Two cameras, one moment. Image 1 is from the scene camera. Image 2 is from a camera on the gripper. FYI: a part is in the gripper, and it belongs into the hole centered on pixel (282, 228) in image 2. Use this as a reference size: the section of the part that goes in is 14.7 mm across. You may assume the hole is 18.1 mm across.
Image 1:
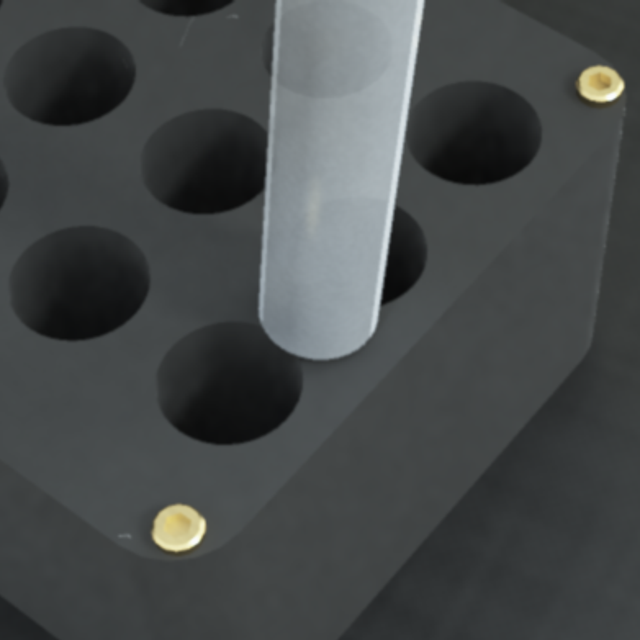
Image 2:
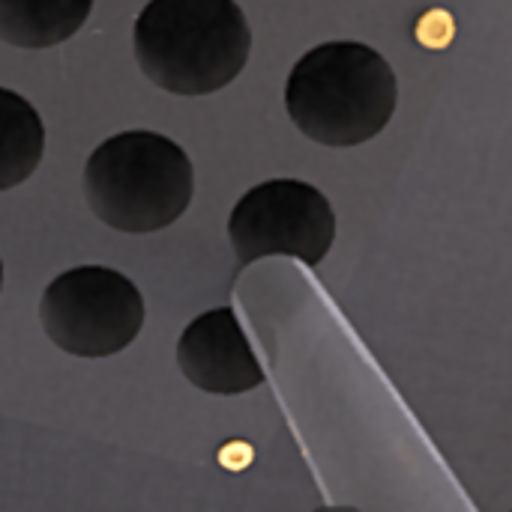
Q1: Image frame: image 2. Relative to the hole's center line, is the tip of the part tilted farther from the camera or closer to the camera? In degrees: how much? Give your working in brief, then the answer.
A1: Tip at (273, 293)
50 mm back along its center line: (358, 436)
If it were straight, that would be at (321, 461)
The difference has a component of 11.8 px closer to the camera
At about 6.25 px/mm, that's 11.8 / 6.25 = 1.9 mm
Its tail end leans asin(1.9 / 50) = 2° that way, so its tip points farther from the camera
So: farther, 2°

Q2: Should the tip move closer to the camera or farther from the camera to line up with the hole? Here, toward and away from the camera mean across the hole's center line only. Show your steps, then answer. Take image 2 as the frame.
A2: Image 2: tip at (273, 293), hole at (282, 228)
Image 1: tip at (317, 316), hole at (356, 252)
Let g be the gap along the axis, d the offset away from image 2's camera, and s the offset to the right in image 2
s ≈ -4.8 mm
In image 2 it looks 9.9 mm out along the axis: 0.4 g + 0.92 d + 0.03 s = 9.9
In image 1 it looks -7.7 mm out along the axis: 0.61 g - 0.79 d - 0.03 s = -7.7
Solving: g = 0.8 mm, d = 10.6 mm
So: closer
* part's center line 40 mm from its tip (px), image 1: (341, 82)
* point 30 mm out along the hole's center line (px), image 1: (348, 87)
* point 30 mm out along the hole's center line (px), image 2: (310, 308)
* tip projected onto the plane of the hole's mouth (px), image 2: (272, 290)
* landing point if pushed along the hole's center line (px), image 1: (318, 320)
